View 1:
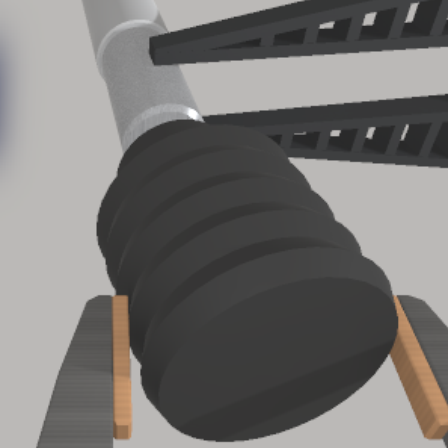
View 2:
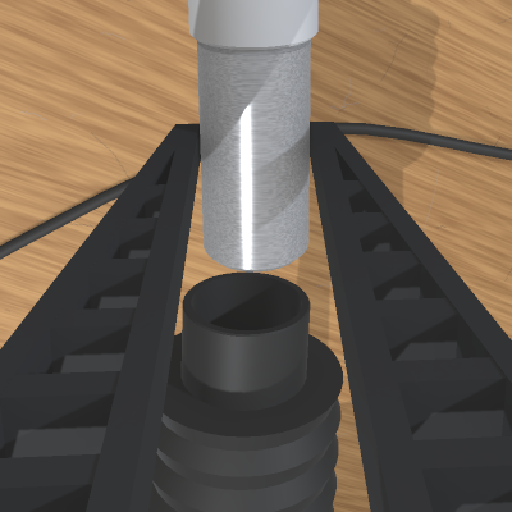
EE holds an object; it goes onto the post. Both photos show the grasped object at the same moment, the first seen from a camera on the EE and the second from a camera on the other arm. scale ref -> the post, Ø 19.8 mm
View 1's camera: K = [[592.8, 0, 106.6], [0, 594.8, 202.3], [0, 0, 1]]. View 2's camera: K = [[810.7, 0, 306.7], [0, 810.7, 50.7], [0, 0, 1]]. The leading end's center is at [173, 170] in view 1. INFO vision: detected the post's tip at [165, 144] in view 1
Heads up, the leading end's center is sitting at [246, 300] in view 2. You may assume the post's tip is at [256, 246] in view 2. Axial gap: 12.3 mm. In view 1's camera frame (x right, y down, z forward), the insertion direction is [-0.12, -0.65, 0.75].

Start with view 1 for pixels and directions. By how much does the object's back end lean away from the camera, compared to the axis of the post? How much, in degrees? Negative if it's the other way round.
-1
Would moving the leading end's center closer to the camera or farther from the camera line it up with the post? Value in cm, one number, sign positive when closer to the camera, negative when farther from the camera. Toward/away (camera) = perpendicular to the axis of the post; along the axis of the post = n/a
-0.2
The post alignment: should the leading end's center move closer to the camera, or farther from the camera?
Farther
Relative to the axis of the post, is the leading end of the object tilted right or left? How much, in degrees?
Left, 6°
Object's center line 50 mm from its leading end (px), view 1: [277, 364]
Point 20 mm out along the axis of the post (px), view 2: [257, 337]
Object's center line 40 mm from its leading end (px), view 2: [240, 481]
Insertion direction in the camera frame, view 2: [0.01, -0.96, -0.29]
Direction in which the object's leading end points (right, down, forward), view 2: [0.05, -0.98, -0.20]
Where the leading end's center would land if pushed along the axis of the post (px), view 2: [246, 244]
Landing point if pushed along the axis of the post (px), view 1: [162, 137]
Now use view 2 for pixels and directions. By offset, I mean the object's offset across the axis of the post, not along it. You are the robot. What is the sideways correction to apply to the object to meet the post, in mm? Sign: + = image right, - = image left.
+2 mm
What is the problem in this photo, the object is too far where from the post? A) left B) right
A
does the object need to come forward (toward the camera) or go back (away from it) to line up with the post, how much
forward, 1 mm
